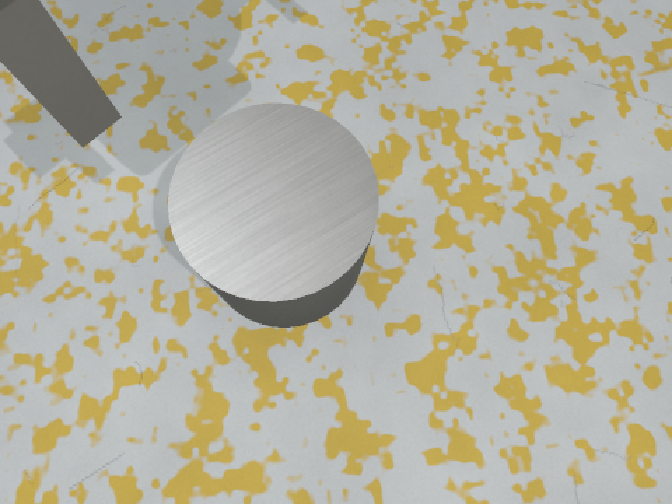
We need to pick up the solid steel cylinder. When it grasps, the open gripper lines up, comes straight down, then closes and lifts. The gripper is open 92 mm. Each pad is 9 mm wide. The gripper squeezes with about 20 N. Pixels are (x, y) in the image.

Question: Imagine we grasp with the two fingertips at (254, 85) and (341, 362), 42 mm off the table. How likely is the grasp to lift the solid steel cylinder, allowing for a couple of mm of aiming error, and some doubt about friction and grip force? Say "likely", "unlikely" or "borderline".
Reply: likely
